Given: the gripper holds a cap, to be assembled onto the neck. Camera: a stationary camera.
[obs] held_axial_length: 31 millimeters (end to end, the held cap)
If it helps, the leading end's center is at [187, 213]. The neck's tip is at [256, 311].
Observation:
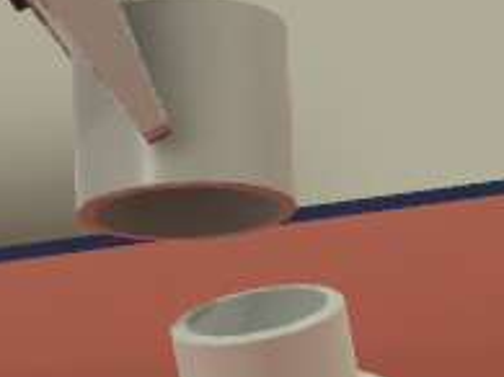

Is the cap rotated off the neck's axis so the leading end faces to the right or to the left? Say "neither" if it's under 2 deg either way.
Left
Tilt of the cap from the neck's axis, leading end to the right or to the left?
Left
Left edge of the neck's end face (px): [173, 328]
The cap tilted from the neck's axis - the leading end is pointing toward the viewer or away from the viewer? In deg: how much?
29 deg toward
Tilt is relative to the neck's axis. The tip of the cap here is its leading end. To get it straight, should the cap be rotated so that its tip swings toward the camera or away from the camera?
Away from the camera
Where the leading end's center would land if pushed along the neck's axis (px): [207, 309]
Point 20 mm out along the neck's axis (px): [233, 194]
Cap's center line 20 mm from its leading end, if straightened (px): [162, 94]
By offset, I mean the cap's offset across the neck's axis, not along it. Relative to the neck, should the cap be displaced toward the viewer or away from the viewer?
Toward the viewer
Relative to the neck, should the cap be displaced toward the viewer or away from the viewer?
Toward the viewer
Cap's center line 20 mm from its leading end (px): [182, 96]
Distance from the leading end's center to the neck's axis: 10 mm
